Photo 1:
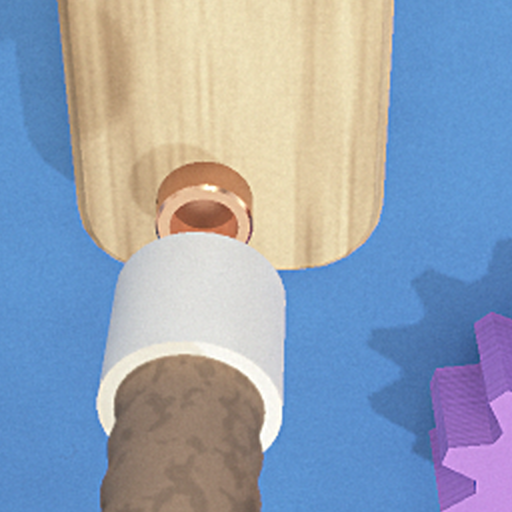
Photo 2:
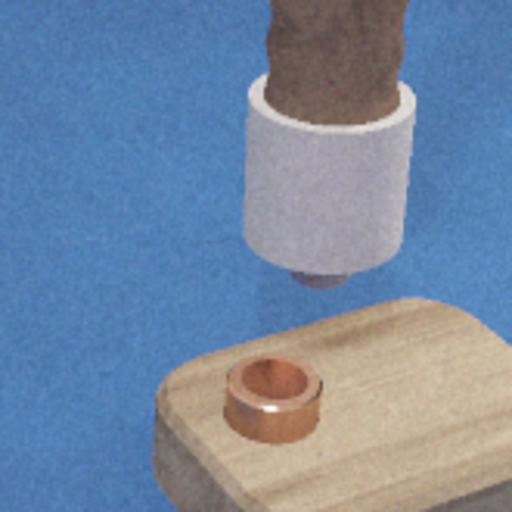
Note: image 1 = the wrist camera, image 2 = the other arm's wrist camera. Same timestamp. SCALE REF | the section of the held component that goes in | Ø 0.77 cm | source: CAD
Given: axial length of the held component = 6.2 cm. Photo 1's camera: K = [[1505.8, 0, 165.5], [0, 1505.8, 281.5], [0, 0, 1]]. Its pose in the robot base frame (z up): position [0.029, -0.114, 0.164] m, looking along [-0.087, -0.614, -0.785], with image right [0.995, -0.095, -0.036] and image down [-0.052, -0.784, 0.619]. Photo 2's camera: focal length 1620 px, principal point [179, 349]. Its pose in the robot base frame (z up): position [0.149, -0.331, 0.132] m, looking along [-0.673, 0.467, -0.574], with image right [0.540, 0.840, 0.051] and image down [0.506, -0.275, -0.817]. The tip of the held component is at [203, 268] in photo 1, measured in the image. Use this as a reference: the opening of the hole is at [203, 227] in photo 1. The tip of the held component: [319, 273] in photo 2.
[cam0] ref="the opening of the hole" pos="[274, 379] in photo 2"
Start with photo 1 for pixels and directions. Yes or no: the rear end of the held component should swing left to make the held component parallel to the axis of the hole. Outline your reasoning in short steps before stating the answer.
Tip at [203, 268]
30 mm back along its center line: [184, 454]
If it were straight, that would be at [198, 451]
The difference has a component of 13.1 px left
At about 9.93 px/mm, that's 13.1 / 9.93 = 1.3 mm
Its rear end leans asin(1.3 / 30) = 2° that way, so its tip points right
So: no
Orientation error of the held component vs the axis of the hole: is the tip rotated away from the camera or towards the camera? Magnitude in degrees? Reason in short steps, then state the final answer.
Tip at [203, 268]
30 mm back along its center line: [184, 454]
If it were straight, that would be at [198, 451]
The difference has a component of 4.1 px away from the camera
At about 7.1 px/mm, that's 4.1 / 7.1 = 0.6 mm
Its rear end leans asin(0.6 / 30) = 1° that way, so its tip points towards the camera
So: towards, 1°
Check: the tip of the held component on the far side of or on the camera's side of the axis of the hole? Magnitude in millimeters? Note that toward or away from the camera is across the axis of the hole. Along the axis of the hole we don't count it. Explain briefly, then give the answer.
Photo 1: tip at [203, 268], hole at [203, 227]
Photo 2: tip at [319, 273], hole at [274, 379]
Let g be the gap along the axis, d the offset away from photo 1's camera, and s the offset to the right in photo 1
s ≈ 0.0 mm
In photo 1 it looks 4.8 mm out along the axis: 0.59 g + 0.81 d = 4.8
In photo 2 it looks 13.5 mm out along the axis: 0.81 g - 0.32 d - 0.49 s = 13.5
Solving: g = 14.8 mm, d = -4.8 mm
So: camera's side, 4.8 mm
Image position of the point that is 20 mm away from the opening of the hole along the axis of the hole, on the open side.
[201, 329]
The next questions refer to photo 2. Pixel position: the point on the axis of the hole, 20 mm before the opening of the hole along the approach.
[288, 244]
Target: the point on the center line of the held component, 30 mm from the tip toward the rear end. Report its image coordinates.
[335, 44]
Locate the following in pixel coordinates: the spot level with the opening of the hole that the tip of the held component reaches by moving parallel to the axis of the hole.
[307, 370]
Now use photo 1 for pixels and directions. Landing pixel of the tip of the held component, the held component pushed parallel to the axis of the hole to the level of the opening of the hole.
[205, 195]
